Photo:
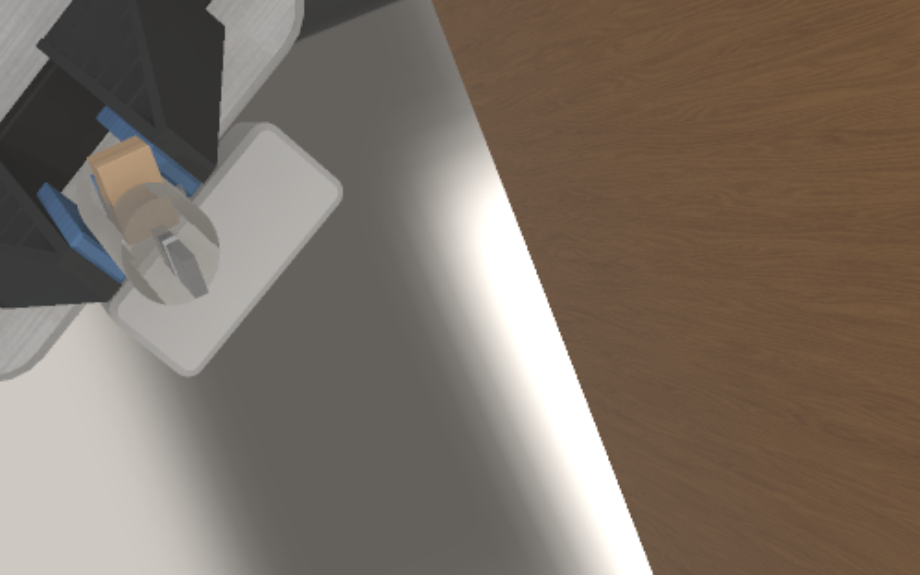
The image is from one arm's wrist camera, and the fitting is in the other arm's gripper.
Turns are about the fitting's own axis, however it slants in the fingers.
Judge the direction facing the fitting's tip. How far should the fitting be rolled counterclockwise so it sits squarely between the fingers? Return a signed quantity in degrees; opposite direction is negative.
29
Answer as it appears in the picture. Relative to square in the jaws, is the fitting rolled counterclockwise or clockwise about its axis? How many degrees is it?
29 degrees clockwise
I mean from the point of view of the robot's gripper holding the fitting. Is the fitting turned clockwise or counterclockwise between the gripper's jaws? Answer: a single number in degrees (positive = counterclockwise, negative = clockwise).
29
